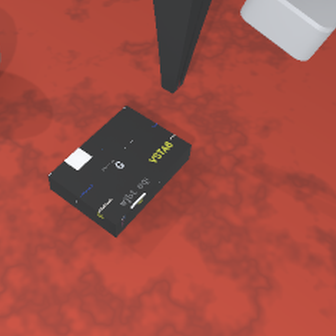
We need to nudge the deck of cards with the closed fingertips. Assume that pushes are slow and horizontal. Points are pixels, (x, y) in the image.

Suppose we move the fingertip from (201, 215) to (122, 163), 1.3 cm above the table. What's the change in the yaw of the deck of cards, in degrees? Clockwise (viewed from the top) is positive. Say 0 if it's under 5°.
0
